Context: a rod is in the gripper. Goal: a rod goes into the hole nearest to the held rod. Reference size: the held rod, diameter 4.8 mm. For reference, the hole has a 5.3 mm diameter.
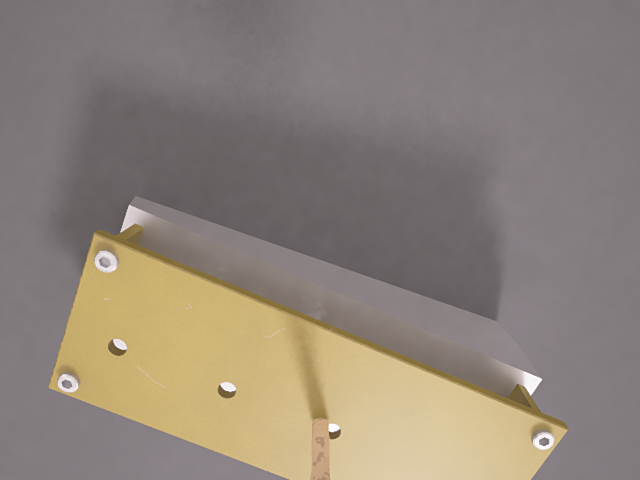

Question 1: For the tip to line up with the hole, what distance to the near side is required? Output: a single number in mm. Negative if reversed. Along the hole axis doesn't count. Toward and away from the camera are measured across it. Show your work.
Tip at [320, 424], hole at [331, 431]
Gap along the axis ≈ 1.1 mm
Pushed straight in, it lands at [320, 422]
Its miss has a component of 9.2 px to the near side
Scale that way ≈ 2.9 px/mm
Offset = 9.2 / 2.9 = 3.2 mm
Answer: -3.2

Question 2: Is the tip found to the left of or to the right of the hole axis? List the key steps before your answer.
Tip at [320, 424], hole at [331, 431]
Gap along the axis ≈ 1.1 mm
Pushed straight in, it lands at [320, 422]
Its miss has a component of 11.6 px left
Scale that way ≈ 3.5 px/mm
Offset = 11.6 / 3.5 = 3.3 mm
Answer: Left

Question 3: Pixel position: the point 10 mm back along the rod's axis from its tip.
[320, 450]

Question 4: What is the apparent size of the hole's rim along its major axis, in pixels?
18

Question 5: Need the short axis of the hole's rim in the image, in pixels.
15

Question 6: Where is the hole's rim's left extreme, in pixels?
[322, 431]

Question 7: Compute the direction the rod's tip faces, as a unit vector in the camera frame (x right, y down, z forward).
[0.00, -0.31, 0.95]

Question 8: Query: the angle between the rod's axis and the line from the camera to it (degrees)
40

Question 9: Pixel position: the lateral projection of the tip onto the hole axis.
[331, 434]

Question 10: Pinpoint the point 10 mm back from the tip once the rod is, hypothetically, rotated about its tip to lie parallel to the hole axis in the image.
[319, 450]

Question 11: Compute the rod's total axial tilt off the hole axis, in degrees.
2
